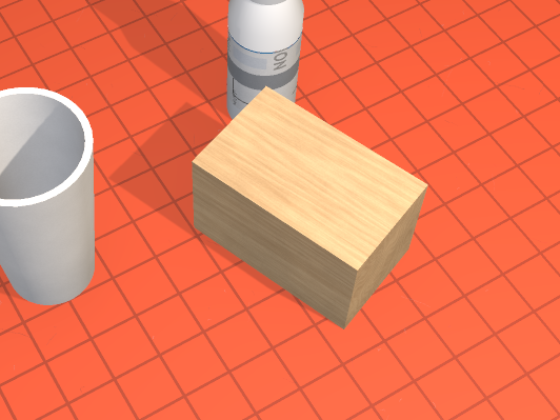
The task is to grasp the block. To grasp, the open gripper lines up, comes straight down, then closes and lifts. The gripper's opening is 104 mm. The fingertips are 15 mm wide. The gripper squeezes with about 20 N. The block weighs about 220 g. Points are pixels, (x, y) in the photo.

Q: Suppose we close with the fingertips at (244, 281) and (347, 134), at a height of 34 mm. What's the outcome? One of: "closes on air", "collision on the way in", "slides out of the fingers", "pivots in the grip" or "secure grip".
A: secure grip
